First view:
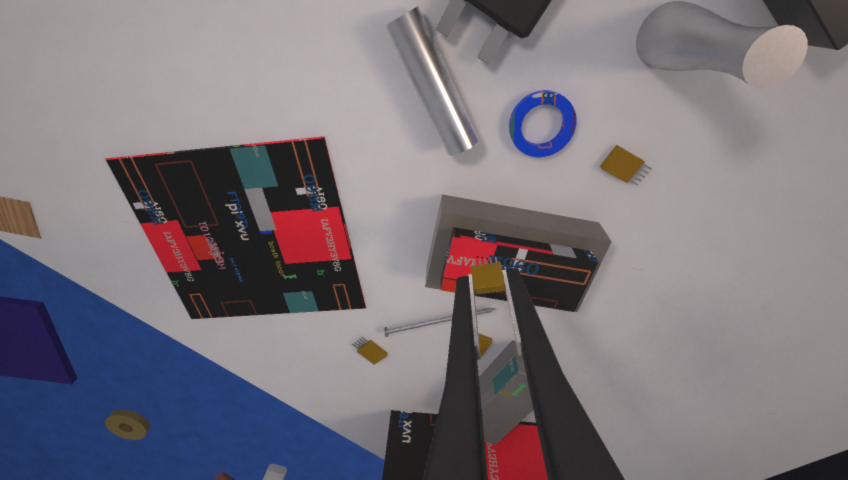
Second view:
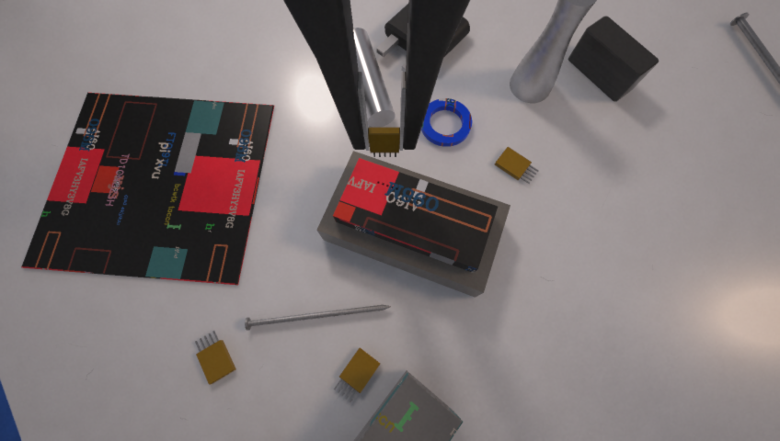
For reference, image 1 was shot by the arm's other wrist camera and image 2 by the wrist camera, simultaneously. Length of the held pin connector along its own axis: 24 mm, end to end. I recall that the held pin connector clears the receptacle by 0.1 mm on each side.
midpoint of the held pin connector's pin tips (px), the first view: (485, 258)
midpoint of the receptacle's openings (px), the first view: (487, 258)
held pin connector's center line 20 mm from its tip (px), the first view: (488, 284)
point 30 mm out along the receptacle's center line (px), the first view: (492, 295)
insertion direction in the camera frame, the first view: [0.04, -0.52, 0.85]
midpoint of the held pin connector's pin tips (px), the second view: (385, 156)
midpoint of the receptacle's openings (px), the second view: (387, 185)
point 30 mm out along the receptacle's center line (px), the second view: (386, 158)
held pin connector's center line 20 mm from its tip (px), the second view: (384, 135)
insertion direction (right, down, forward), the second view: [0.00, 0.30, 0.95]
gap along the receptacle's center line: 13.9 mm
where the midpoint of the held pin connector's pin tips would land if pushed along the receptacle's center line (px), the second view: (385, 168)
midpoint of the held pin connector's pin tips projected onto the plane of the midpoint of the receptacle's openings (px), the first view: (482, 243)

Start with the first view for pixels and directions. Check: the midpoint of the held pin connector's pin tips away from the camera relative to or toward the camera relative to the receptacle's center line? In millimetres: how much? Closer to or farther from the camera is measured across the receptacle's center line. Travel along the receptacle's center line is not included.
toward, 9.6 mm

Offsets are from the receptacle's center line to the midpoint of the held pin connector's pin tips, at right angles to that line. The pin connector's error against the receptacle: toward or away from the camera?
Toward

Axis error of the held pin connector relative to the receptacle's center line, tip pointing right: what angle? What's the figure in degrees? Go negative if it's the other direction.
0

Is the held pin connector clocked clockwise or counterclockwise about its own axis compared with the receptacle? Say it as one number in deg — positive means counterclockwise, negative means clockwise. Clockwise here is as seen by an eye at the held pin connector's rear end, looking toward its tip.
21

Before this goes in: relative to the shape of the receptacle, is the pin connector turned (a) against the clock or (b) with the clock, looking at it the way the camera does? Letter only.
a

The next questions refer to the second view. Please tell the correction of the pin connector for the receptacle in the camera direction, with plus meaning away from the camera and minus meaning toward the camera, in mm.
-9.6 mm

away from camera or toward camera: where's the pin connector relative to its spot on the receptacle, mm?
away from camera, 9.6 mm
